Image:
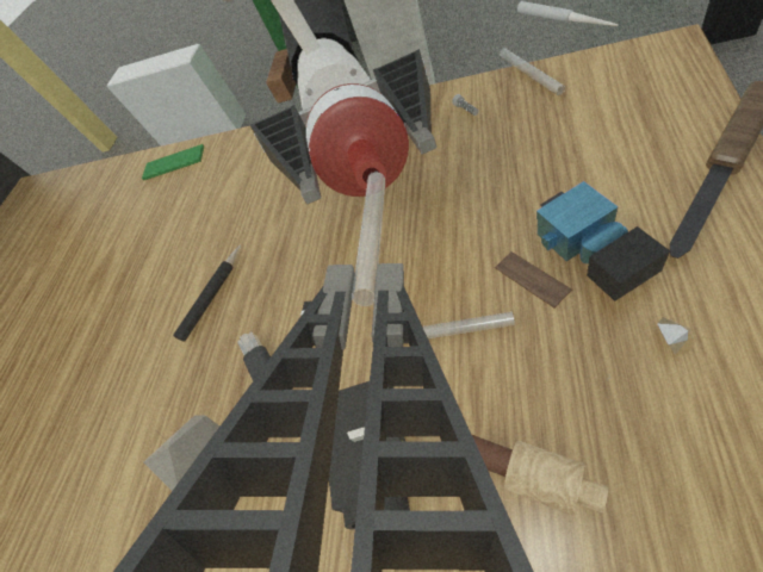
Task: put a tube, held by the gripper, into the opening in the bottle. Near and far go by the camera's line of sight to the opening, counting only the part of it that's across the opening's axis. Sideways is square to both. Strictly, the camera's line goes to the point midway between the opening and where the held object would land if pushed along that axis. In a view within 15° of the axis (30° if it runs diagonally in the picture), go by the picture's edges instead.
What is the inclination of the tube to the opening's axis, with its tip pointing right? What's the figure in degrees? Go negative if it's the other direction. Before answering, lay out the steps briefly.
Tip at (376, 180)
50 mm back along its center line: (369, 243)
If it were straight, that would be at (401, 236)
The difference has a component of 32.1 px left
At about 2.67 px/mm, that's 32.1 / 2.67 = 12.0 mm
Its back end leans asin(12.0 / 50) = 14° that way, so its tip points right
Answer: 14
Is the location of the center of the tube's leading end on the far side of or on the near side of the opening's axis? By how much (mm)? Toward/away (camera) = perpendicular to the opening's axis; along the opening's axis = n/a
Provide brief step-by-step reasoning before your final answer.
Tip at (376, 180), opening at (371, 175)
Gap along the axis ≈ 21.6 mm
Pushed straight in, it lands at (368, 162)
Its miss has a component of 13.8 px to the near side
Scale that way ≈ 1.86 px/mm
Offset = 13.8 / 1.86 = 7.4 mm
Answer: Near side, 7.4 mm
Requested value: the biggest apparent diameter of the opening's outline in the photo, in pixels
18 px
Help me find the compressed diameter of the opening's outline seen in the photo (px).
17 px
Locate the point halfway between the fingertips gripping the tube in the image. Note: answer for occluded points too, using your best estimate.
(366, 271)
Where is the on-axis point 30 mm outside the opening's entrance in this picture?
(382, 203)
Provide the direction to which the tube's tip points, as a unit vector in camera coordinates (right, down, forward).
[0.02, -0.67, 0.74]
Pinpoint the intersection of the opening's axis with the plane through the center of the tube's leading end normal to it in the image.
(379, 194)
